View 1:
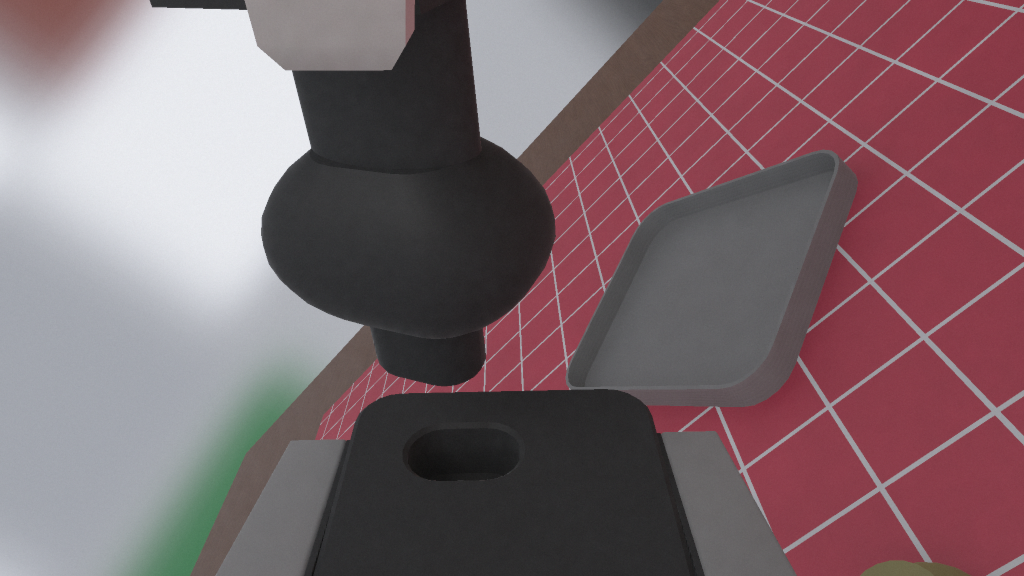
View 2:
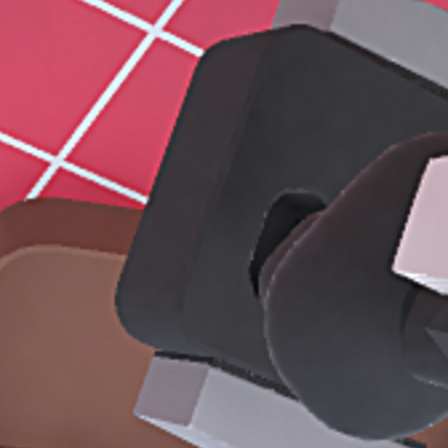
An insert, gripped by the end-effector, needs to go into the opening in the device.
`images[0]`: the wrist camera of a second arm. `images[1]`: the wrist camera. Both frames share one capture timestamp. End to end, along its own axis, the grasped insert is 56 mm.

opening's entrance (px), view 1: [463, 450]
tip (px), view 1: [432, 359]
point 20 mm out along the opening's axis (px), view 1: [453, 309]
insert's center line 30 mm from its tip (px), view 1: [387, 111]
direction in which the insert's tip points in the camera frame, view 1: [0.07, 0.83, 0.55]
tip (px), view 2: [305, 267]
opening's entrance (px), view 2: [294, 249]
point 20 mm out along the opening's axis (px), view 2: [401, 253]
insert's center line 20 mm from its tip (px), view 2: [426, 289]
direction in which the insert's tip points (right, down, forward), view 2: [-0.40, -0.13, 0.90]
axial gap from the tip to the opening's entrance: 10.6 mm
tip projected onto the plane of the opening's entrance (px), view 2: [254, 265]
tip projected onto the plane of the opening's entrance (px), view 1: [438, 427]
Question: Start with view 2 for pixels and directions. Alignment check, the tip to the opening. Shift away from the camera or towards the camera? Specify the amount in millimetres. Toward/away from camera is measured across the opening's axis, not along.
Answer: away, 5.0 mm
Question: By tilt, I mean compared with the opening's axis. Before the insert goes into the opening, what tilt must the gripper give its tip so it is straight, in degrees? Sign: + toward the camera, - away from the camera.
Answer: -1.6°
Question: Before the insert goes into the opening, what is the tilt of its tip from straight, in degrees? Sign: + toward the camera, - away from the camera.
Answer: +1.6°
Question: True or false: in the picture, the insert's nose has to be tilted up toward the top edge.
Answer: False
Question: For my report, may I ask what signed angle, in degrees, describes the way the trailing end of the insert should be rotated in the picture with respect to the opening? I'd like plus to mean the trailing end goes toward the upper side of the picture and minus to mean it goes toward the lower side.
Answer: +4.1°
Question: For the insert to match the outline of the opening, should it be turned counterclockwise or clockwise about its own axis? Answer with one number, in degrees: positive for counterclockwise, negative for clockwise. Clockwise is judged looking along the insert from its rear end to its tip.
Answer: 24.1
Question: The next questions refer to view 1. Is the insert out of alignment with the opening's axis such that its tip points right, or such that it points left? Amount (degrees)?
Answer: right, 3.6°
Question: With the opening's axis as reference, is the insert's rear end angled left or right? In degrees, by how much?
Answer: left, 3.6°
